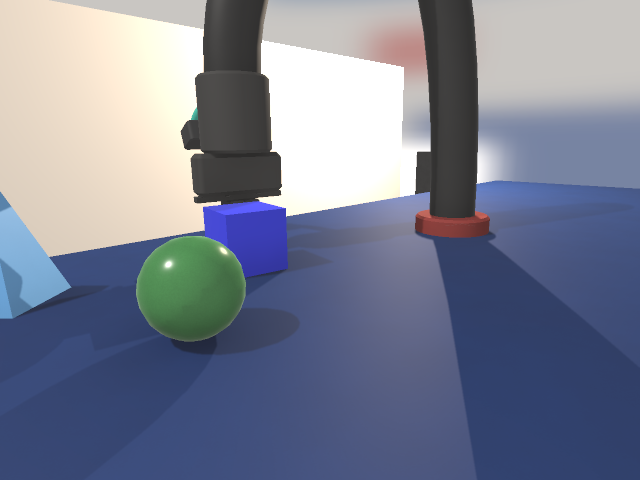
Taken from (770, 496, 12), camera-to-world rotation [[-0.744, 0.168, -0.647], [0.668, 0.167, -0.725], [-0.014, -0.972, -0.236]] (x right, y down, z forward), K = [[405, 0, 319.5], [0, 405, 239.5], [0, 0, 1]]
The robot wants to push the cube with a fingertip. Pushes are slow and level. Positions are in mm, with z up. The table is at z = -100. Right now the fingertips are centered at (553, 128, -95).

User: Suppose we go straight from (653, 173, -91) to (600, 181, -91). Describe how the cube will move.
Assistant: It slides along with almost no turn.

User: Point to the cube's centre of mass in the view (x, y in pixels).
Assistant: (245, 237)
